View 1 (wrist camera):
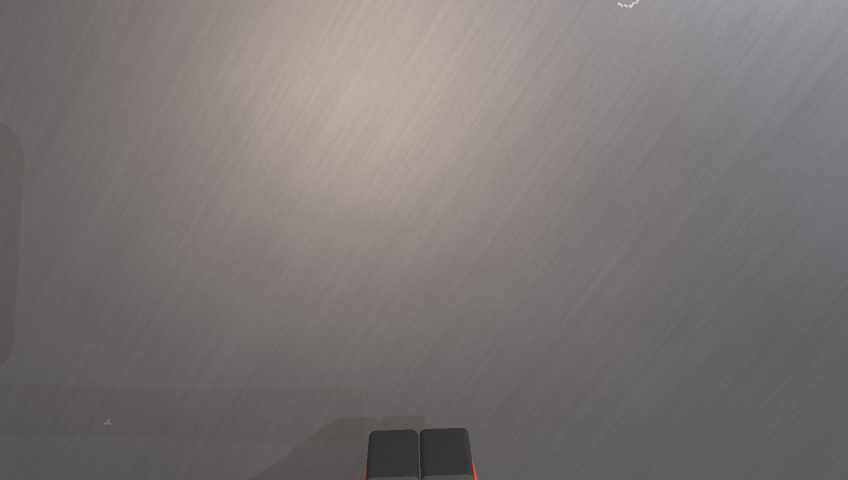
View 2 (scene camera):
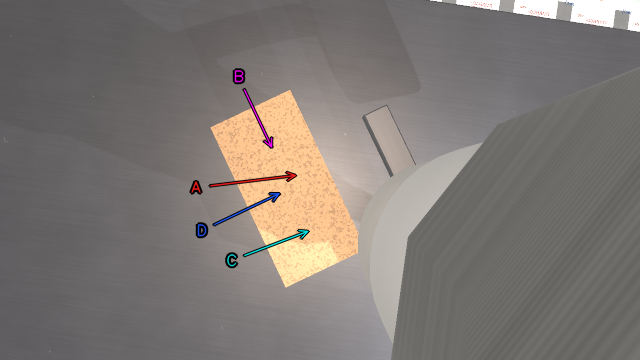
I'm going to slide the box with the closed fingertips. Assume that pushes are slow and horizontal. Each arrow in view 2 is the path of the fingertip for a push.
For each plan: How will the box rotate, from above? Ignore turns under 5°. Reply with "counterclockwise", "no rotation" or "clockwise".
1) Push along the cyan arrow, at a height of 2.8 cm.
counterclockwise
